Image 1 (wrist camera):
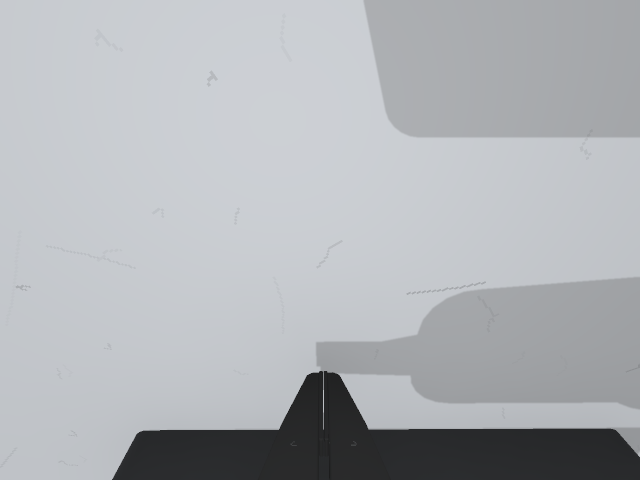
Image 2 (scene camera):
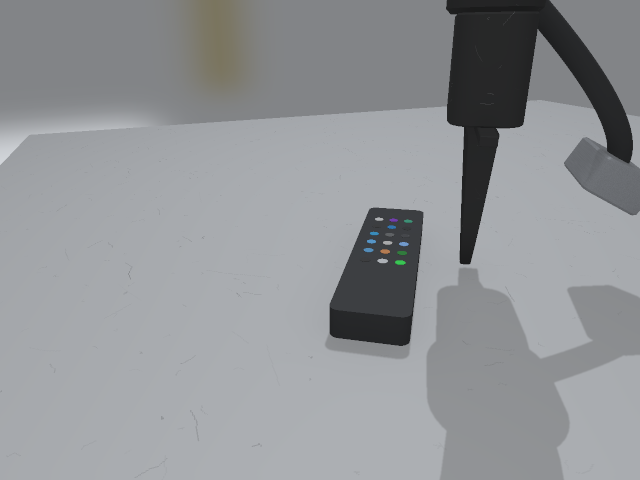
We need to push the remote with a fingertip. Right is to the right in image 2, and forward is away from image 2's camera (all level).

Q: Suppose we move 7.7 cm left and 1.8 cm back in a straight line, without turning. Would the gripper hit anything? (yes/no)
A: yes
